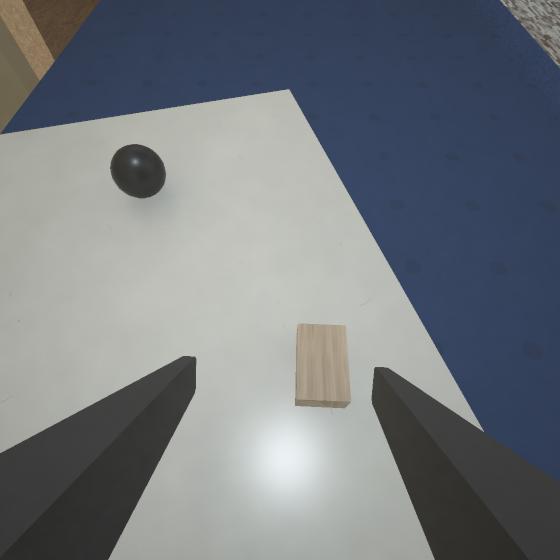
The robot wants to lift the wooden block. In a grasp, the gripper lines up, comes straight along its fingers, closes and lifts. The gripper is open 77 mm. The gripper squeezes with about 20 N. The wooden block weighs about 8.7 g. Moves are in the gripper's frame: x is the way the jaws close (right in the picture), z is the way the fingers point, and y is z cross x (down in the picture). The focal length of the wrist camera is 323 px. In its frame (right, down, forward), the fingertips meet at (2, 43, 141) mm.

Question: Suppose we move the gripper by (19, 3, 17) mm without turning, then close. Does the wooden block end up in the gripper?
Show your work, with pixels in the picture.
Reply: Open fingertips: (245, 365) and (403, 375)
Their height above the table: 12 mm
Way in: clear.
The fingers overlap it by 12 mm from their tips.
Width at the pads: 24 mm
Once gripped, the pads press on it head-on.
Weight: about 8.7 g
Center of mass: (320, 364)
The pads can hold that.
Answer: Yes

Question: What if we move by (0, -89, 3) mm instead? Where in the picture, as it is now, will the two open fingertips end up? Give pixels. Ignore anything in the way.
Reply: (200, 163) and (390, 171)

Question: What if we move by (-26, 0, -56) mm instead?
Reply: (37, 457) and (324, 477)
